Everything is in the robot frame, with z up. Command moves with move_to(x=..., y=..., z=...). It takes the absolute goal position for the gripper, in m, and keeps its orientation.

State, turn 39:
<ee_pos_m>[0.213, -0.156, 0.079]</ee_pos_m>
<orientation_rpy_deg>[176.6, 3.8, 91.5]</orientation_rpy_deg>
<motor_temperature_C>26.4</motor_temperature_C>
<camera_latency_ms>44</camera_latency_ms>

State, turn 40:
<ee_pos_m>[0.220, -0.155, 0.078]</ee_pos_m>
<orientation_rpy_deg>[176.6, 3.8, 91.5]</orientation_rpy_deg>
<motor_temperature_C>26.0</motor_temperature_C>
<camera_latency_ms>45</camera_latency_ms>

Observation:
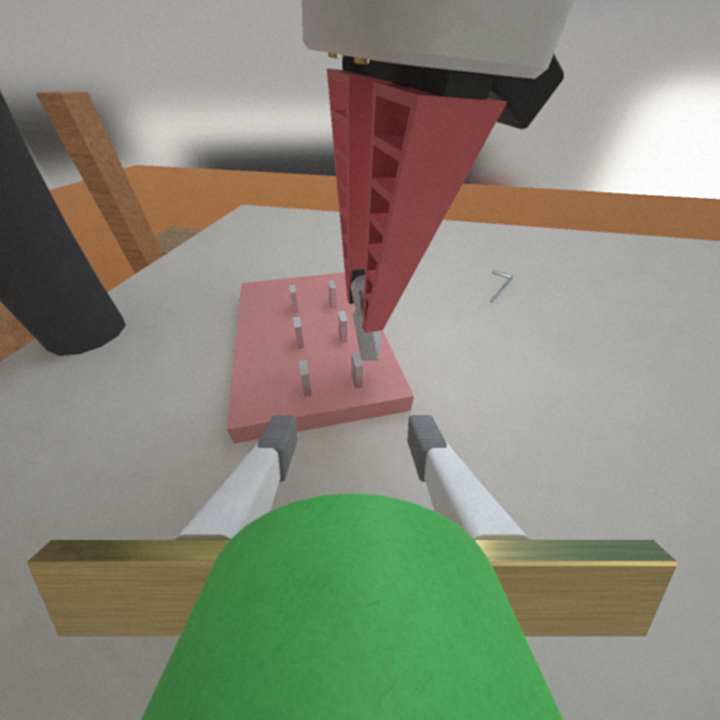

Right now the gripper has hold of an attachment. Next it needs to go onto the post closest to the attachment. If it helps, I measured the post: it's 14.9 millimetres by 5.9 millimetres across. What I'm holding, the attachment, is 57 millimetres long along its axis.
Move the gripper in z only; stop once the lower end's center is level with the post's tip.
move_to(x=0.220, y=-0.155, z=0.076)
